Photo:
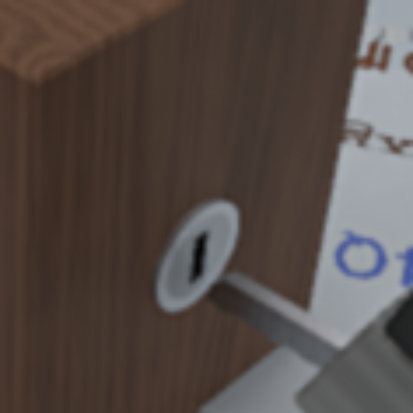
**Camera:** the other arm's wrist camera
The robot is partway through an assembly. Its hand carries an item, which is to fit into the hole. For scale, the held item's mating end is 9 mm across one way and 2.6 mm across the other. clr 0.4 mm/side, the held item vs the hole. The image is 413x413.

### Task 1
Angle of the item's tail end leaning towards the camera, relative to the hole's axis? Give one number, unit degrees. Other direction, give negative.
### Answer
-1

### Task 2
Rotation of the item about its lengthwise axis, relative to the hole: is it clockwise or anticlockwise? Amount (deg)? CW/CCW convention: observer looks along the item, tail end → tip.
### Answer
Unclear from this view: somewhere between 1° clockwise and 27° anticlockwise. I'd look again from closer, or from another side.

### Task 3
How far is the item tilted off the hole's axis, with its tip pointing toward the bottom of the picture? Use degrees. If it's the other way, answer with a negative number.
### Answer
1

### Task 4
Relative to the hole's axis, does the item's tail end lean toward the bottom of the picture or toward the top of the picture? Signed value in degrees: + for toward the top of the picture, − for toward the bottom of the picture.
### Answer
1

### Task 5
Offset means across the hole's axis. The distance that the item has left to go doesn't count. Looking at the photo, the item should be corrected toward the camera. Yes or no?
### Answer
Yes

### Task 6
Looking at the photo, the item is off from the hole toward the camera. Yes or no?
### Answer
No

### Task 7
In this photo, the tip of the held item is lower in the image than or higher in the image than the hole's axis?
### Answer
Lower
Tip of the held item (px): (212, 287)
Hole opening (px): (198, 257)
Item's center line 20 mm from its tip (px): (319, 350)
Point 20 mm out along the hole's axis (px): (303, 322)
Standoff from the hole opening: 2 mm
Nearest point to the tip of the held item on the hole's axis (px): (209, 263)
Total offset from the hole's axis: 6 mm
